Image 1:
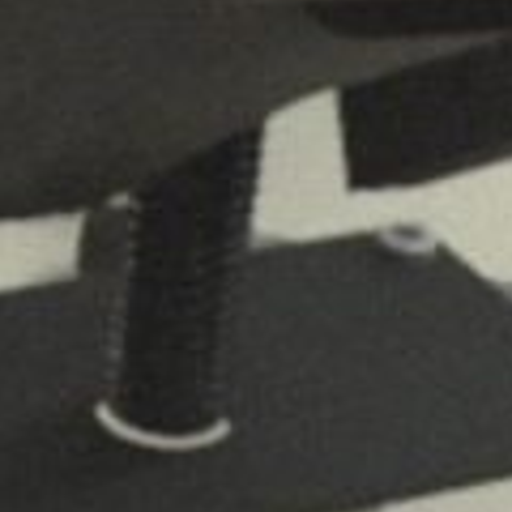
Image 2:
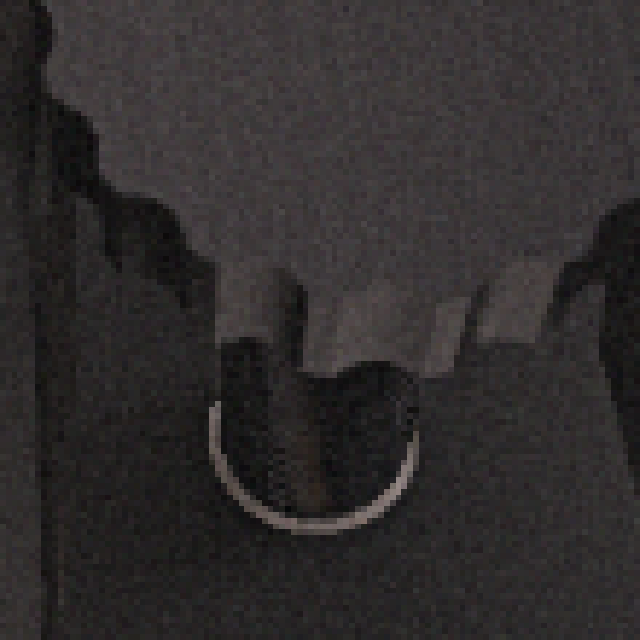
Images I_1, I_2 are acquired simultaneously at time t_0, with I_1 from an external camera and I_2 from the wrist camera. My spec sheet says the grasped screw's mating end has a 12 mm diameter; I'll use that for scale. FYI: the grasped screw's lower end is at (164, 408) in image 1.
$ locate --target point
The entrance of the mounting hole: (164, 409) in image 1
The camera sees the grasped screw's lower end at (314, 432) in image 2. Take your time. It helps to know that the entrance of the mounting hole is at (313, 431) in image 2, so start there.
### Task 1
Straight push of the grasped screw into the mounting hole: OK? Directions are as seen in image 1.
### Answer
Yes. It's lined up and straight, so guide it straight in.
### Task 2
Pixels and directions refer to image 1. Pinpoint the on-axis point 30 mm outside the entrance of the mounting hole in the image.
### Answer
(201, 119)
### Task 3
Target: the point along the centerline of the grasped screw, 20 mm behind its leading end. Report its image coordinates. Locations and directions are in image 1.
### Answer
(189, 218)
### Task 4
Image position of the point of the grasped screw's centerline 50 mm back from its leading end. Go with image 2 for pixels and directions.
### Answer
(373, 29)
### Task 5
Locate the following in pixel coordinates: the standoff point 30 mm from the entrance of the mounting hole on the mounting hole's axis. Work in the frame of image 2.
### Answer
(344, 225)
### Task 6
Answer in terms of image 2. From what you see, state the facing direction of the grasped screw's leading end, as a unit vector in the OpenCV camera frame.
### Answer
[0.00, 0.41, 0.91]
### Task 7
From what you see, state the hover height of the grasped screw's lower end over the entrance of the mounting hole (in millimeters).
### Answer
0.2 mm
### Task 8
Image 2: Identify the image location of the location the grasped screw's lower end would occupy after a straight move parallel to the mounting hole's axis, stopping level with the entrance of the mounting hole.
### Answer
(313, 433)
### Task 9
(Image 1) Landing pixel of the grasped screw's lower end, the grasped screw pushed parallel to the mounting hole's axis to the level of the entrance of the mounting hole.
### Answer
(164, 410)
